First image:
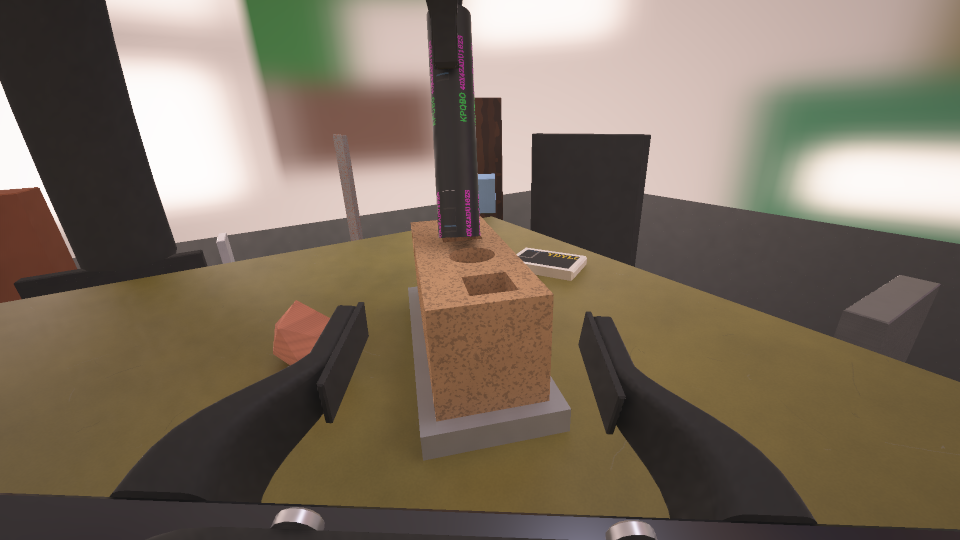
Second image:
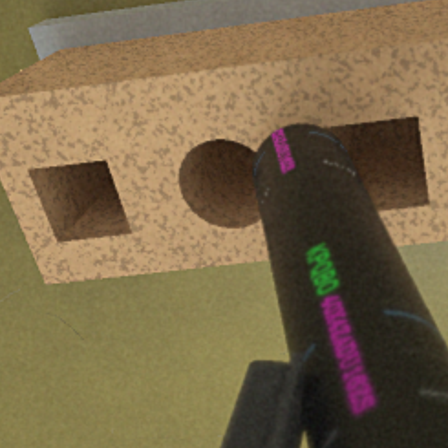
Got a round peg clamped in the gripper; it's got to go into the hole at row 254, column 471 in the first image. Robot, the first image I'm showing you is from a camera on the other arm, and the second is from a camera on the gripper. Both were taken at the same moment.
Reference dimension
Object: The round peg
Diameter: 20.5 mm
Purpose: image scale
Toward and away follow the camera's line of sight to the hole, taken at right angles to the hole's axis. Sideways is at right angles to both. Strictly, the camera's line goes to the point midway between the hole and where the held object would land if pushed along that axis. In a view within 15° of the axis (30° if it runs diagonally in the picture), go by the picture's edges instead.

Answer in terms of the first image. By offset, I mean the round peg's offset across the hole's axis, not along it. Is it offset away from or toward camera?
Away
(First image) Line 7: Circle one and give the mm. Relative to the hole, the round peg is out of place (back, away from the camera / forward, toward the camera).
Back, away from the camera, 17.0 mm
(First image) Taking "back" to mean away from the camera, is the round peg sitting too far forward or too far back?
too far back
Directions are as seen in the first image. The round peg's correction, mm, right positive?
5.3 mm
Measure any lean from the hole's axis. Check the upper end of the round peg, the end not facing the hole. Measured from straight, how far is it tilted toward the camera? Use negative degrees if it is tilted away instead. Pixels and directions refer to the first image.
-16°
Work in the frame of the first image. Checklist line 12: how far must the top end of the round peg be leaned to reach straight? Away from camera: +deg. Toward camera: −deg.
-16°
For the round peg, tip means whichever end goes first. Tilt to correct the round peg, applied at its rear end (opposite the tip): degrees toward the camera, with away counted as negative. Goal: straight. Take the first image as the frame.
16°
